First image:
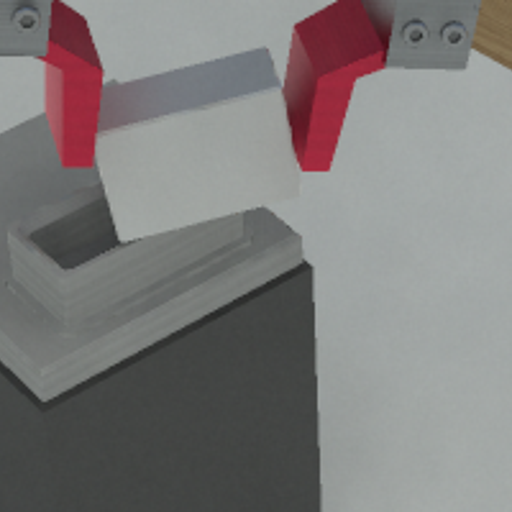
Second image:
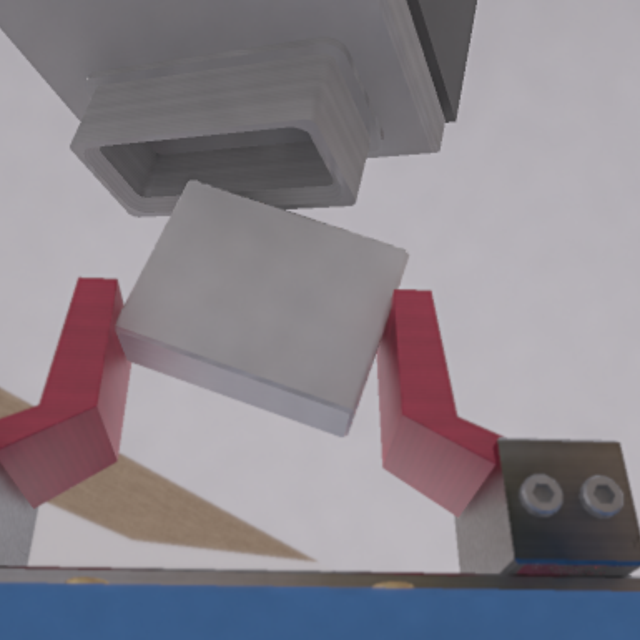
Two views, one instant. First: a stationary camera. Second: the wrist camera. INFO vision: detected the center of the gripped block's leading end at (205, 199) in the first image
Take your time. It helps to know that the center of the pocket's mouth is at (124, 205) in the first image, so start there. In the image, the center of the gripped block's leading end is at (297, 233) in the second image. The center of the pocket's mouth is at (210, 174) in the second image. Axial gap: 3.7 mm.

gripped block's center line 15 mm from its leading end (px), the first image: (192, 145)
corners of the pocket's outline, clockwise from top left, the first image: (24, 228), (181, 149), (222, 184), (65, 265)
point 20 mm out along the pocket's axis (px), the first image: (116, 130)
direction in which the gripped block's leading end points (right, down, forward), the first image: [0.08, 0.59, 0.81]
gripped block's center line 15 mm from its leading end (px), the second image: (266, 306)
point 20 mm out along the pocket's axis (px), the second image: (176, 274)
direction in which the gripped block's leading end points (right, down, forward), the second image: [0.33, -0.84, 0.42]
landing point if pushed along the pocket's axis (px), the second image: (302, 216)
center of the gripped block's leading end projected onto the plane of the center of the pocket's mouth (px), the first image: (206, 213)
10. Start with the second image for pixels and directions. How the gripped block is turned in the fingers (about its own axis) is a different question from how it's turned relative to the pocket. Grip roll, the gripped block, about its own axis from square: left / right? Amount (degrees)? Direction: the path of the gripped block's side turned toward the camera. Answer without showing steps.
left, 1°
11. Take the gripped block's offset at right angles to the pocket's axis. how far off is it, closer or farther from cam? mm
farther, 3.4 mm
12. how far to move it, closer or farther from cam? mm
closer, 3.4 mm
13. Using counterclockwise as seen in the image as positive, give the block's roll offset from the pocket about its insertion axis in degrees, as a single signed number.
-25
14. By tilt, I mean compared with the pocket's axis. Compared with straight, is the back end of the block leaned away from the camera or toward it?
Away from the camera
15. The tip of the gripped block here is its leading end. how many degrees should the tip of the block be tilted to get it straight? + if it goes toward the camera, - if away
-3°
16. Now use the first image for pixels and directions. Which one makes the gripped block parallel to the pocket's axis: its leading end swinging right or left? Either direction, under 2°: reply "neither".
left
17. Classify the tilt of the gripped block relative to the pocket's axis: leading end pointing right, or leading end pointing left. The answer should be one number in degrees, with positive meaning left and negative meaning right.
-7
